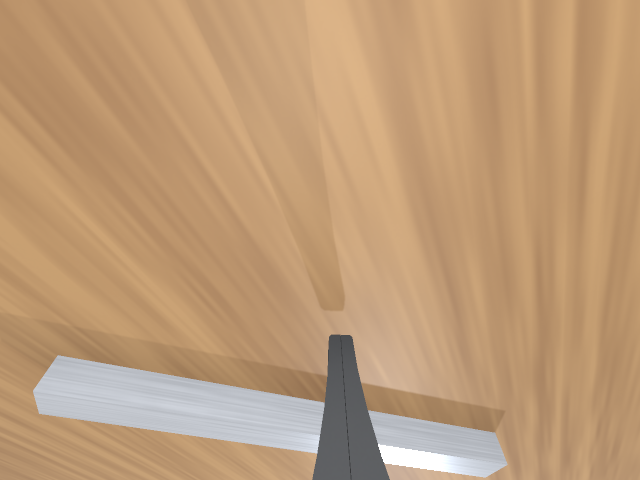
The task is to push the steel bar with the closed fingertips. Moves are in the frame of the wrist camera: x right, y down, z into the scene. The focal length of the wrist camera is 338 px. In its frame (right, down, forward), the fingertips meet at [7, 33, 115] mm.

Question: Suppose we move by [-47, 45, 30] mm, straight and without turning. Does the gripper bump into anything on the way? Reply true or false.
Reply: true
